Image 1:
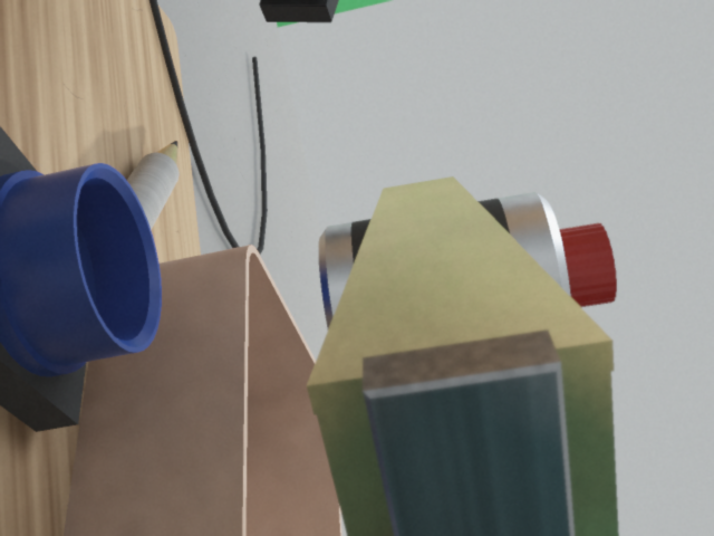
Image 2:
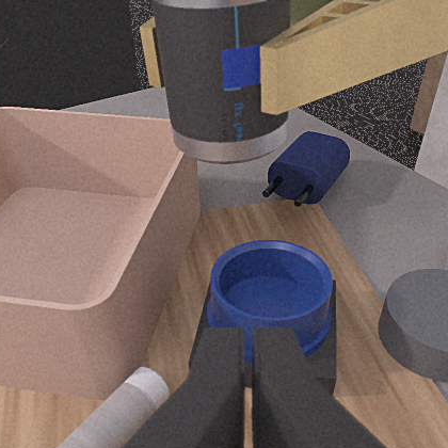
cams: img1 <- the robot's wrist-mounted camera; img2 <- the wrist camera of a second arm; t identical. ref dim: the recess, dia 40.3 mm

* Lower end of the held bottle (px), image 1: (332, 305)
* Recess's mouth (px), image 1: (122, 257)
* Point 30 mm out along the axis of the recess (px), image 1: (239, 233)
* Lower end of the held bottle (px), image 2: (230, 138)
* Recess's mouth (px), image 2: (271, 276)
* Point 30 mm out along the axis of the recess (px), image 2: (276, 209)
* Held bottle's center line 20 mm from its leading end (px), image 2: (226, 77)
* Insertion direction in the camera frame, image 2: [0.00, 0.71, 0.71]
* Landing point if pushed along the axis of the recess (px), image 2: (231, 250)
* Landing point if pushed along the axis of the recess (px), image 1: (148, 339)
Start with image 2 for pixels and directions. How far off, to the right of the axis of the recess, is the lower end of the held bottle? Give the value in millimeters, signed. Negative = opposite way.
-16.2
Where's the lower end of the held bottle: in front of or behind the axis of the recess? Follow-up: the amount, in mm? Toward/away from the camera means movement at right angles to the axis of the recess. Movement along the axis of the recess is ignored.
15.0 mm behind
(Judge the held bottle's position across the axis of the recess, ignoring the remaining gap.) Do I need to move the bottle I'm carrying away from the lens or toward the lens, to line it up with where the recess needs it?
I need to move it toward the lens.
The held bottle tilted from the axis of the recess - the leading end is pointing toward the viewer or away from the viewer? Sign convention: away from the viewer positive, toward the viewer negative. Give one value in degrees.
0
